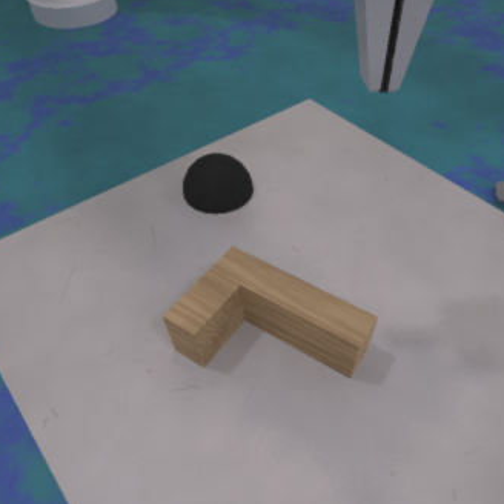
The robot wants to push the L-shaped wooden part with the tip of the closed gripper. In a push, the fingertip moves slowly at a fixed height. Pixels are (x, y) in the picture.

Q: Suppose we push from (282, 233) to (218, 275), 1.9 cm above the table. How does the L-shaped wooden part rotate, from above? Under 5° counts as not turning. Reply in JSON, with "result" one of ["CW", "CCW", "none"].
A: {"result": "CCW"}

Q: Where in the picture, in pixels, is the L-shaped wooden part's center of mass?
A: (265, 312)

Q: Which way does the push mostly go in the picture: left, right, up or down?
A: left
